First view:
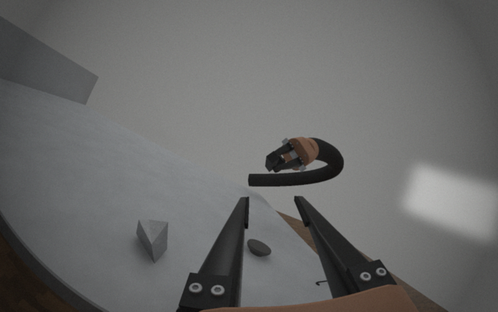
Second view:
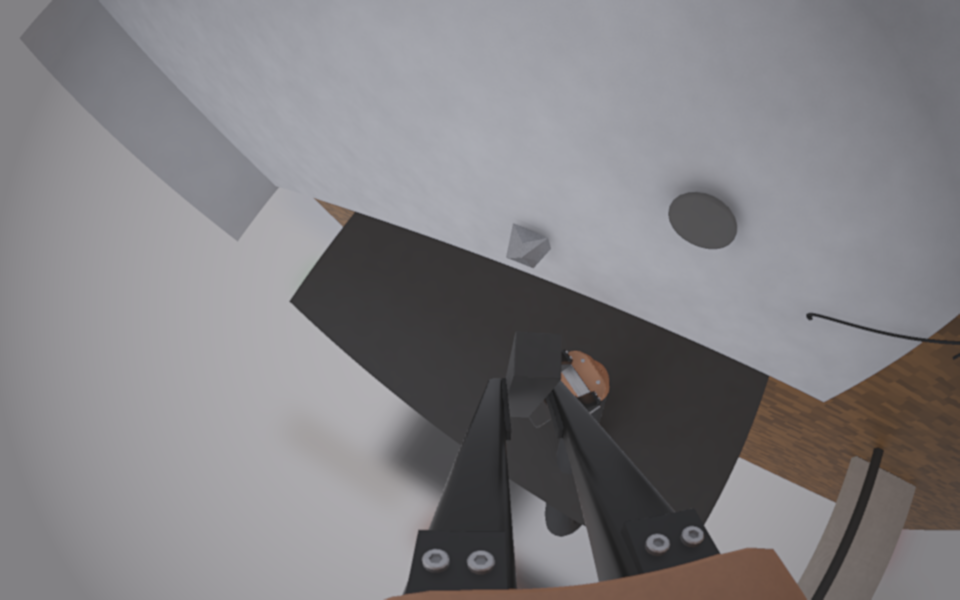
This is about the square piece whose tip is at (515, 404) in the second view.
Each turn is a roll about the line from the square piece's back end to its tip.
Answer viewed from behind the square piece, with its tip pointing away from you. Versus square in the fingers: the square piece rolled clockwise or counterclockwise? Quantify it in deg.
4° clockwise
